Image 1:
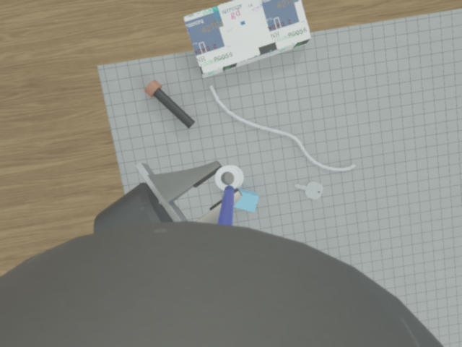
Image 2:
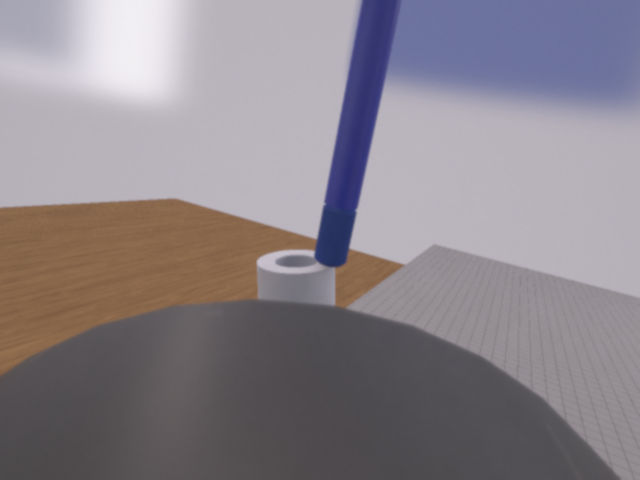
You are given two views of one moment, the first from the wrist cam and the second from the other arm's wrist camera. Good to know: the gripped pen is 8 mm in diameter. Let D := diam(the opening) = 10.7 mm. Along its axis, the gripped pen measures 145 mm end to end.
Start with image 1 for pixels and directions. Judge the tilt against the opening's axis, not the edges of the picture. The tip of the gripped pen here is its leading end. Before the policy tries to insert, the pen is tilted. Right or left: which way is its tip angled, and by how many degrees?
Left, 3.2 degrees
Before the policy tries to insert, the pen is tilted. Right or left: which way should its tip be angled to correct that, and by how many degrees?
Right, 3.2 degrees
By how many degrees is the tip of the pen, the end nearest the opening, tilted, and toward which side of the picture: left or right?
3.2° to the left
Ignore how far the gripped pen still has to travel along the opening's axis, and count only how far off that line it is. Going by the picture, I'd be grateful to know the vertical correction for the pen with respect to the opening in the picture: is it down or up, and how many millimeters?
Up, 9 mm
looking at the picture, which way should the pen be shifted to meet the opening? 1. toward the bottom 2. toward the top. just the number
2
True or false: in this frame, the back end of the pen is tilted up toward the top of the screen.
False
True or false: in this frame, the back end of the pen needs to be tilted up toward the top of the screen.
True
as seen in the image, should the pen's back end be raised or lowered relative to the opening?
it should be raised.
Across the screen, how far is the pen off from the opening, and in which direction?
2 mm to the right
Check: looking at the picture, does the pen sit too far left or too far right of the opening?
Too far right
